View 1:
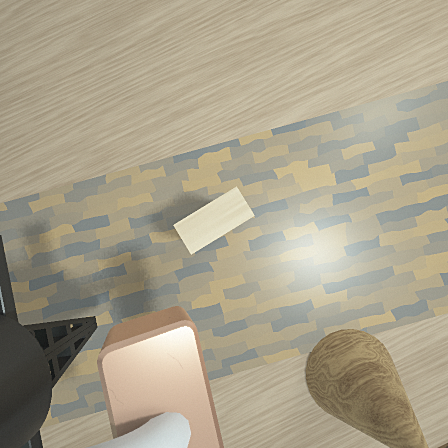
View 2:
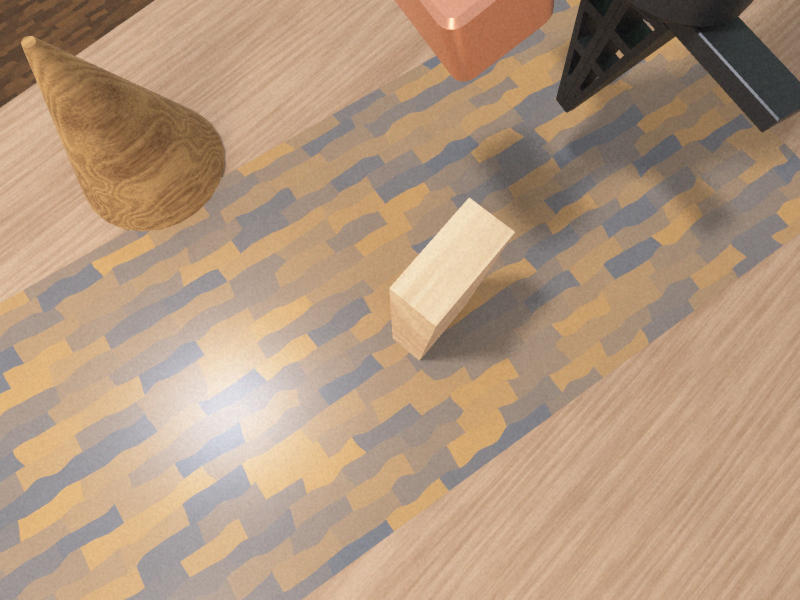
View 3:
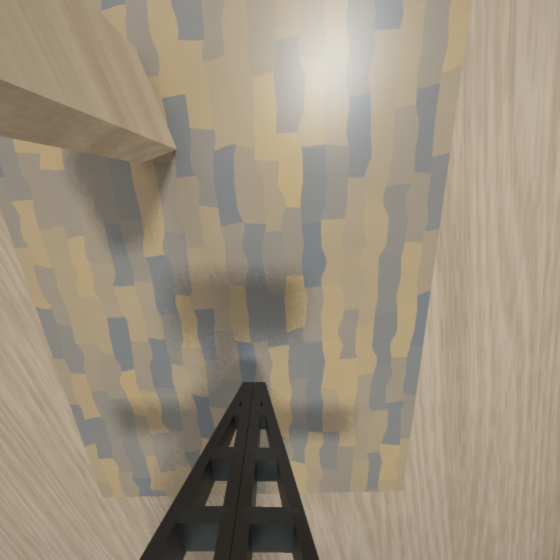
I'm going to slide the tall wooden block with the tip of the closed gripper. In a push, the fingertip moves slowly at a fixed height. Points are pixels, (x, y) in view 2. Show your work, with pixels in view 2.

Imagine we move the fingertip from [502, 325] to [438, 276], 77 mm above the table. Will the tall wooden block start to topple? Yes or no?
Center of mass: [438, 298]
The push is 77 mm up, and the edge of the base is 9 mm past the center of mass.
Tipping takes table friction over about 0.1, and most tables have more.
Answer: Yes
